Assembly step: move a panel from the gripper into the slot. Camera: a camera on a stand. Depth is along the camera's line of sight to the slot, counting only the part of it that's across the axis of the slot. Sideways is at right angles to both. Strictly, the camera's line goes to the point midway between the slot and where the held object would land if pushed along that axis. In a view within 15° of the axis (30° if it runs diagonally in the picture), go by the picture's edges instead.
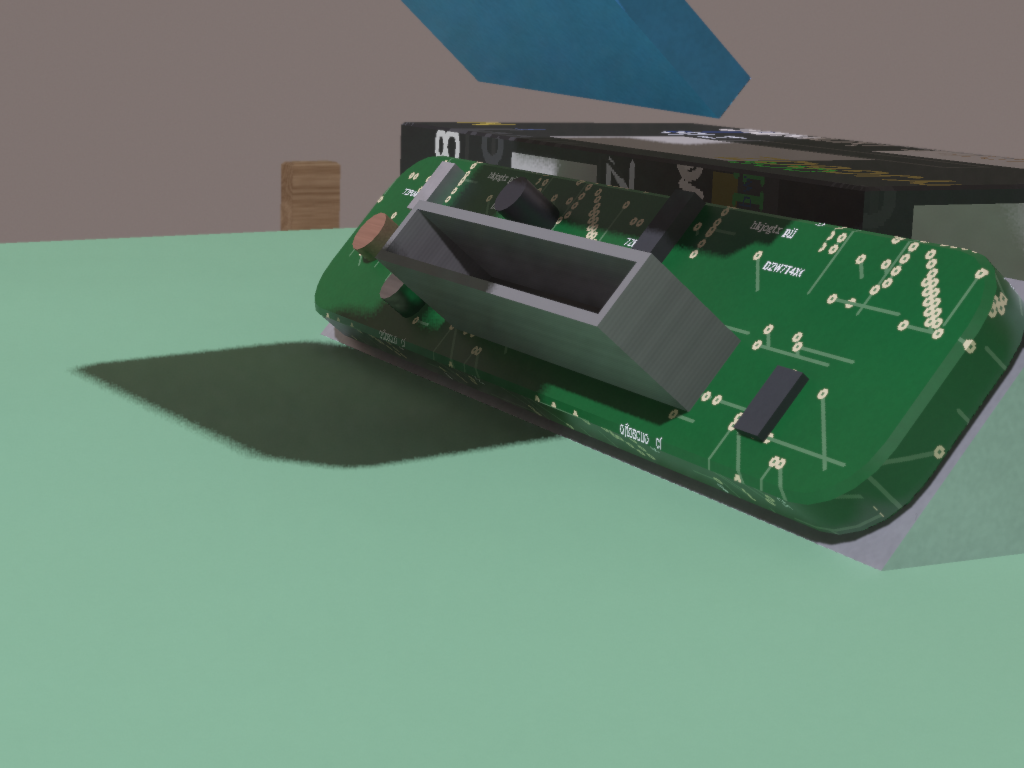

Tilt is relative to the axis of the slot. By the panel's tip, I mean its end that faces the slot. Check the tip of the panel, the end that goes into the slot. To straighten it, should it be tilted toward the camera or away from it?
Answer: Toward the camera
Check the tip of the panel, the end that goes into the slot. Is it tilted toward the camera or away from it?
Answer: Away from it
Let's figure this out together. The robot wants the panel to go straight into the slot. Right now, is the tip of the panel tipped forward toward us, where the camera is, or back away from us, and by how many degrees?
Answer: Back away from us, 2 degrees.
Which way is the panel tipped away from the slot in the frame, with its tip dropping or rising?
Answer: dropping
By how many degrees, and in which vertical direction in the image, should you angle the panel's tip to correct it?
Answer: 2° up
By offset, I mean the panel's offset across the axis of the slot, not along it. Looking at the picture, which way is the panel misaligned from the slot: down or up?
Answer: Up
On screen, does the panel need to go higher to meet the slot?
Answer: No
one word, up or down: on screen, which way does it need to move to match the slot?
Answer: down
